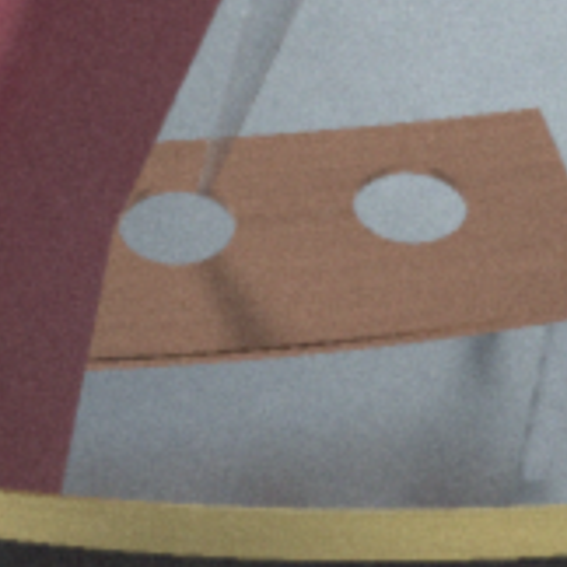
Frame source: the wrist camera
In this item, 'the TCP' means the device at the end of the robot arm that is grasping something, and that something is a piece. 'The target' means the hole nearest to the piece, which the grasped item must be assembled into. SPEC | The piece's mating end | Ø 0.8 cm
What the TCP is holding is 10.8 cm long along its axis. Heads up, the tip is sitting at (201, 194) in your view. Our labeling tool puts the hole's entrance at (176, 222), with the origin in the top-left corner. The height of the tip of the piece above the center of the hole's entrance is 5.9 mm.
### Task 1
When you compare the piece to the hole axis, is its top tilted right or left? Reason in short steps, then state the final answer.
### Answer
Tip at (201, 194)
30 mm back along its center line: (267, 17)
If it were straight, that would be at (195, 17)
The difference has a component of 72.6 px right
At about 8.44 px/mm, that's 72.6 / 8.44 = 8.6 mm
Its top leans asin(8.6 / 30) = 17° that way, so its tip points left
=> Right
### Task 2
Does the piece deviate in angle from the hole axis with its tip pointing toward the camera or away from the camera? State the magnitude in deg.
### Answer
Toward, 3°
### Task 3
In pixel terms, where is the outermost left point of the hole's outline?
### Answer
(118, 223)
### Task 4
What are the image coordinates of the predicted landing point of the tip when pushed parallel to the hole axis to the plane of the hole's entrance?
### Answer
(203, 224)
